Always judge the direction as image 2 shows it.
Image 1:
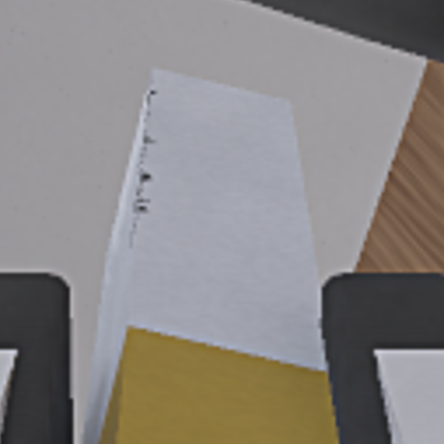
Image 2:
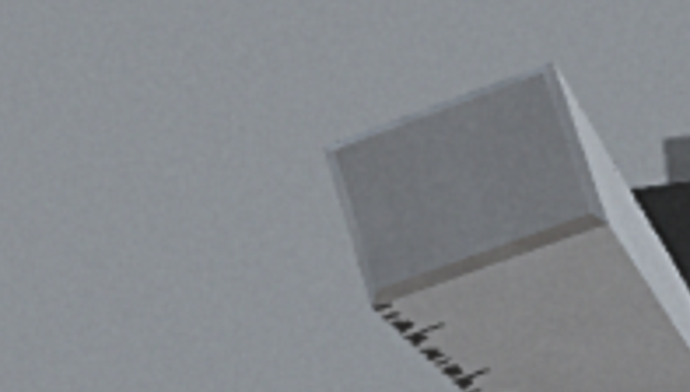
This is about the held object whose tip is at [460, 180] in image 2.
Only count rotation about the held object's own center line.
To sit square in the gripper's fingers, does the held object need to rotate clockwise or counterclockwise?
clockwise

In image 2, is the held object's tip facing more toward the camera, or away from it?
toward
